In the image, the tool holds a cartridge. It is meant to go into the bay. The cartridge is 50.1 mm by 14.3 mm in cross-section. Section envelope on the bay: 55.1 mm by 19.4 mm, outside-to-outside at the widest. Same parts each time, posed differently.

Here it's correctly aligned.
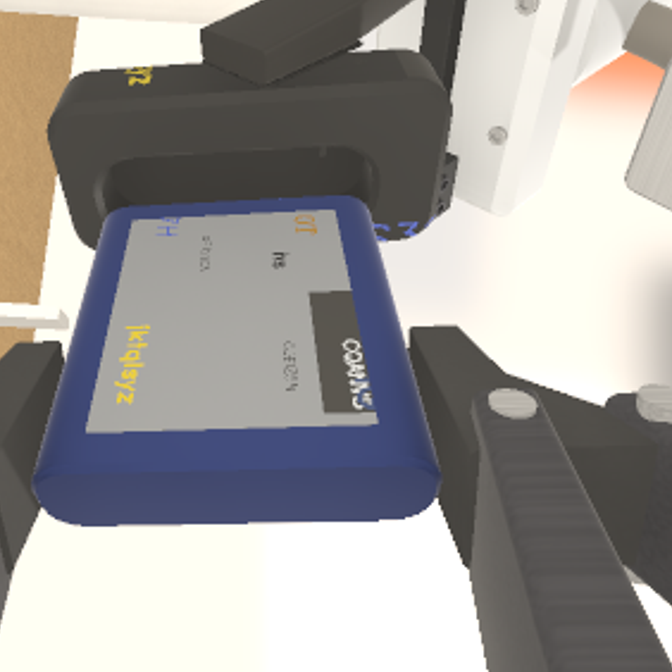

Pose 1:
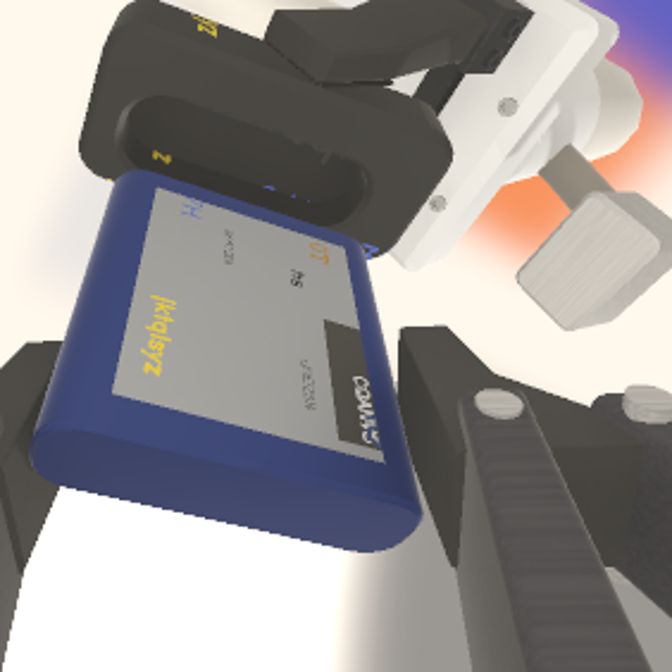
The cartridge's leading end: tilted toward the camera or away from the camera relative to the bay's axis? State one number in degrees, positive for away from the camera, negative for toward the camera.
0

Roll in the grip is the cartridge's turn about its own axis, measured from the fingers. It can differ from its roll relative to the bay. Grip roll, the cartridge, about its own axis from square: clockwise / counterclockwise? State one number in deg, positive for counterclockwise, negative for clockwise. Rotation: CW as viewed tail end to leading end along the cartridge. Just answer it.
-25

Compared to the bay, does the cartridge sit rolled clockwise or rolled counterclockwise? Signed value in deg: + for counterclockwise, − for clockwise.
0

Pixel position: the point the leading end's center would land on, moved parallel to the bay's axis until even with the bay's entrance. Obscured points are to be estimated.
(240, 170)

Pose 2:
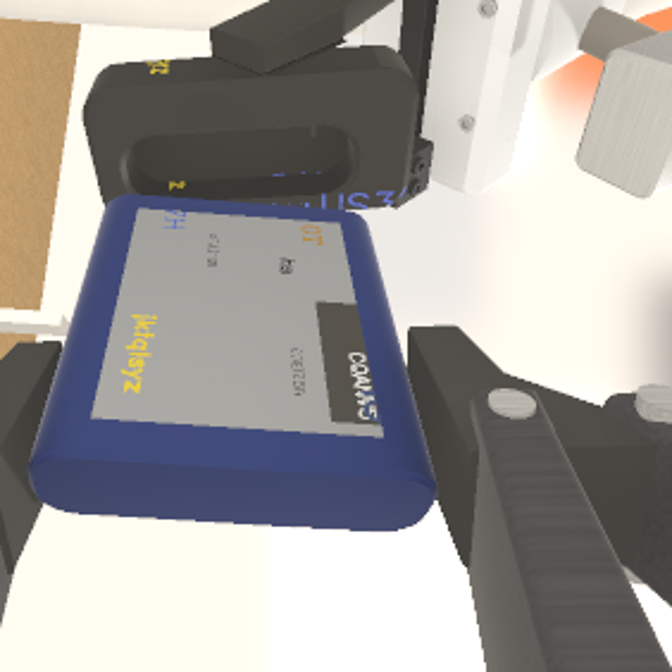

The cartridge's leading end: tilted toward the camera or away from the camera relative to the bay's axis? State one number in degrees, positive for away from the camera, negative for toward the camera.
0

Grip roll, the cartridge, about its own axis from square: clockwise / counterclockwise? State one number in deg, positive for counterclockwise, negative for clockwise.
-9

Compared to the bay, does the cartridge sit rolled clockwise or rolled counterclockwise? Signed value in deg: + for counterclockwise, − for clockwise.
-9

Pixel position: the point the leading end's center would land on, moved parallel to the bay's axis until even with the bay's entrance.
(236, 141)

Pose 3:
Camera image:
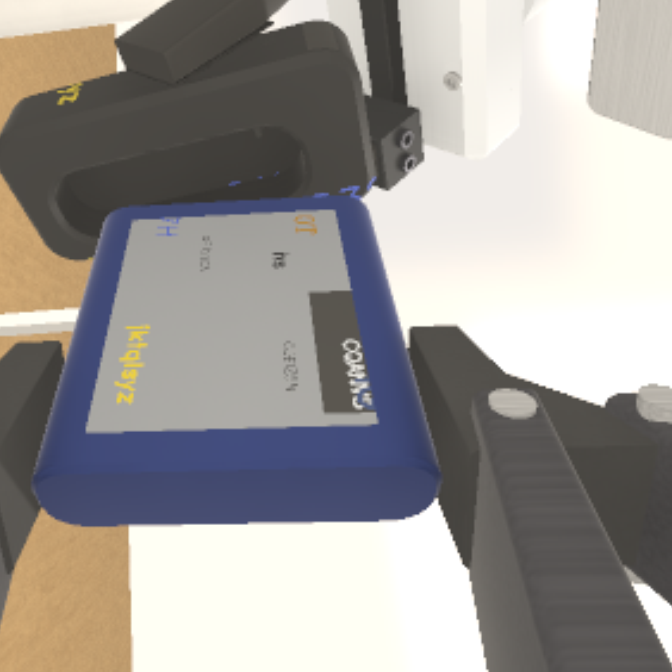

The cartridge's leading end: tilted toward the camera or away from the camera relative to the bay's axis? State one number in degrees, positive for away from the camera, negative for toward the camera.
2

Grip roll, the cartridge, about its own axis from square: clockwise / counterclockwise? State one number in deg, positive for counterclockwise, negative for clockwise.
0

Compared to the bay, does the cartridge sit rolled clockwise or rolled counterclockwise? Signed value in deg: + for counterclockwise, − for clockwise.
-11

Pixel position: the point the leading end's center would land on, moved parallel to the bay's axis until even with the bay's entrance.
(235, 177)

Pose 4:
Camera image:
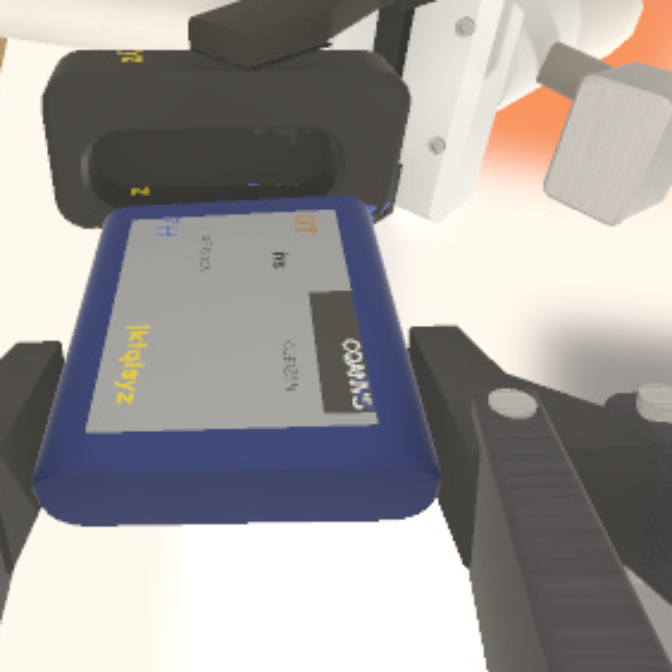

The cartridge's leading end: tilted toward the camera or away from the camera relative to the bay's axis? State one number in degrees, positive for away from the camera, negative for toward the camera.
-4

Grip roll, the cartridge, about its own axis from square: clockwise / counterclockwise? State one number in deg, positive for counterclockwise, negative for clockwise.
0

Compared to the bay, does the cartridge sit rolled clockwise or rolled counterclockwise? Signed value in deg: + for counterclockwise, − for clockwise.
6

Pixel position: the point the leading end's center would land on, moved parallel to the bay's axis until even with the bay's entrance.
(227, 173)
